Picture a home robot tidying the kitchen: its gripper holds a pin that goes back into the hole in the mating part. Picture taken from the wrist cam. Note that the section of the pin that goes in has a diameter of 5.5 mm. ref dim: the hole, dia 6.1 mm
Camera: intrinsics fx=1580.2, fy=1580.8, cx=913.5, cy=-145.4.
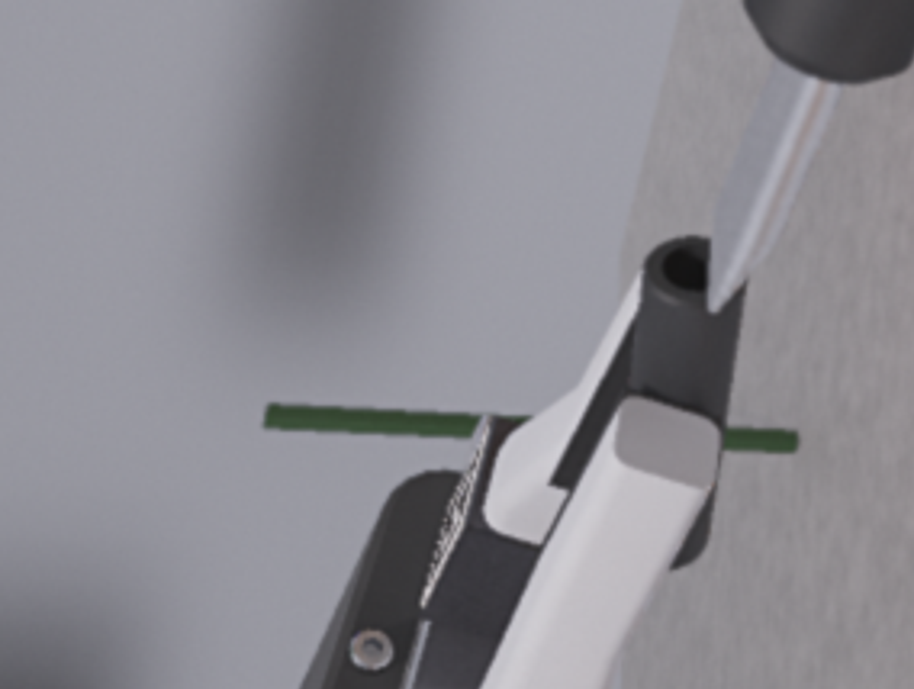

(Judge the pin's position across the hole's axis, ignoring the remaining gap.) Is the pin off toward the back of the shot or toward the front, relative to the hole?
Toward the front
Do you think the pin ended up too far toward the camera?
Yes
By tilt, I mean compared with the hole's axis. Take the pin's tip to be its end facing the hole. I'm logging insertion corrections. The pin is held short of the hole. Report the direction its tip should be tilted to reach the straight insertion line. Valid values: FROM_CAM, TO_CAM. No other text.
FROM_CAM
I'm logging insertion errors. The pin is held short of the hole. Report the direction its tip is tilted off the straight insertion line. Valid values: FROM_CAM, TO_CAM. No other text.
TO_CAM
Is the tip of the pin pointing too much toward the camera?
Yes
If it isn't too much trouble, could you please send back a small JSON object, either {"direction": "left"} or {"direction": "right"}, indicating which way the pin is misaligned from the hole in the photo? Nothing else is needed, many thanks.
{"direction": "right"}
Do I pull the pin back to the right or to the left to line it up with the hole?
left
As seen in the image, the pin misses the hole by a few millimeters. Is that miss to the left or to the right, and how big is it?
To the right, 1.8 mm
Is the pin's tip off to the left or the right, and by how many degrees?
The left, 12°
